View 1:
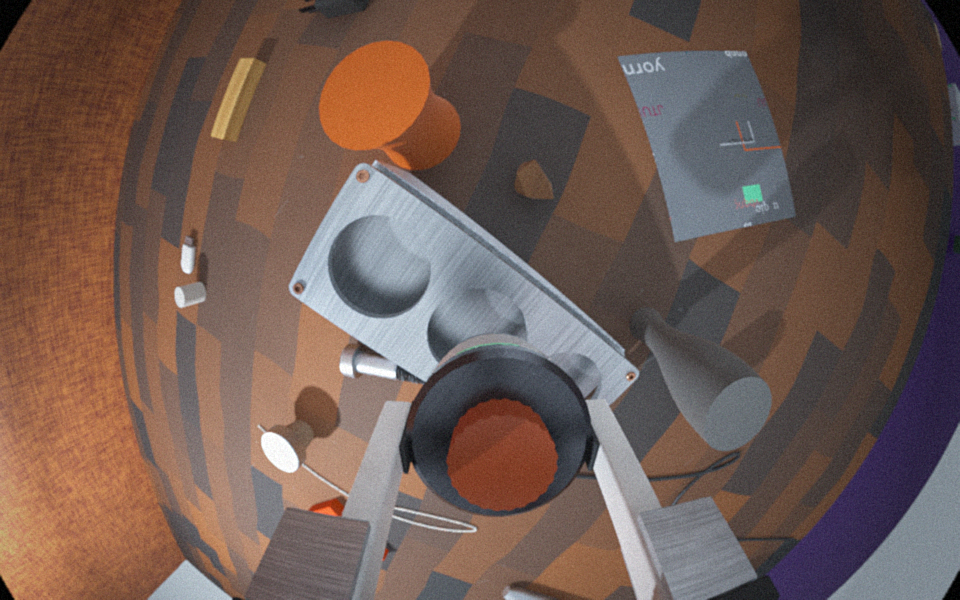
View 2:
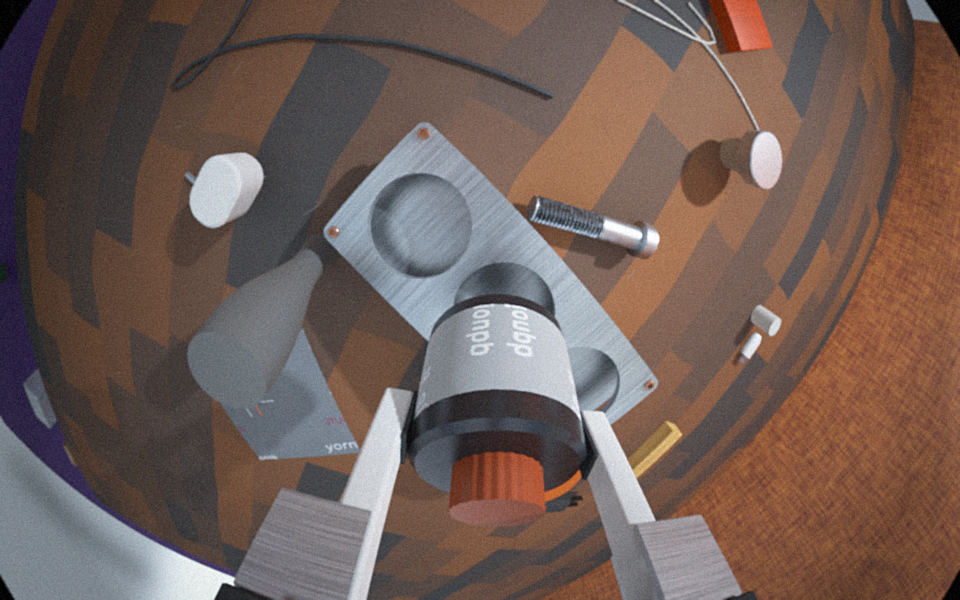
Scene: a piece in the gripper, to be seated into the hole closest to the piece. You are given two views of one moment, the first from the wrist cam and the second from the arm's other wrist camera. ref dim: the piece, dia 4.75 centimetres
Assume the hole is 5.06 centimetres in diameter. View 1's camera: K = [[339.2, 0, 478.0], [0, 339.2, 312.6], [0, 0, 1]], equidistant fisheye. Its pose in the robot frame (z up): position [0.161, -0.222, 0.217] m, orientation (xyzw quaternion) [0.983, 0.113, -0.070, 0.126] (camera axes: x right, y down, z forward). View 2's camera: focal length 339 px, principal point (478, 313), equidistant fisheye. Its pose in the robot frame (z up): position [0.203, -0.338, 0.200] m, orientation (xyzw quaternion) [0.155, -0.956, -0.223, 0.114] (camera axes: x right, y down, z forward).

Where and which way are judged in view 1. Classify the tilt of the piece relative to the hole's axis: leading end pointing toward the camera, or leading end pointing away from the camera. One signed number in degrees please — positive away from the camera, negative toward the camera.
+22

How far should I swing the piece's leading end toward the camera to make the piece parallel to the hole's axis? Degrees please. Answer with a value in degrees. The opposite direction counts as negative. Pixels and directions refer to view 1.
+22

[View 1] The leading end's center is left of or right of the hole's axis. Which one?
Right

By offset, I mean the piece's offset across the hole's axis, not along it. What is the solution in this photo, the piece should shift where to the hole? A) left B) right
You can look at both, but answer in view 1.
A

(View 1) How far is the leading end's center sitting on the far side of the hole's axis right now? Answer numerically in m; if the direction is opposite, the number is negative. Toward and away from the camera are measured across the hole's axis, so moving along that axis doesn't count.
+0.0021
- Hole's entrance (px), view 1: (477, 336)
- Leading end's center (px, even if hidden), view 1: (494, 393)
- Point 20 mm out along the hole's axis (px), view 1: (479, 357)
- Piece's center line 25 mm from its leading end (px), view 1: (496, 414)
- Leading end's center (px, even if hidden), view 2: (496, 345)
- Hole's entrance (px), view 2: (504, 314)
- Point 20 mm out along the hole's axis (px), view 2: (505, 327)
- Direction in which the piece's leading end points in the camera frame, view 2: [0.03, -0.62, 0.78]
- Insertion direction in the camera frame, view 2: [0.03, -0.29, 0.96]
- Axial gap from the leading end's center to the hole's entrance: 0.0455 m
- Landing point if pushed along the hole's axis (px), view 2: (495, 309)
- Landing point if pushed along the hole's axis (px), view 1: (486, 339)

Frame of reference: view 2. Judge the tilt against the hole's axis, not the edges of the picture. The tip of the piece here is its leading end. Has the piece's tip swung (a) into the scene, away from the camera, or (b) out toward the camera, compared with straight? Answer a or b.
b

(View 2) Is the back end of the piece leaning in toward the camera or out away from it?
away
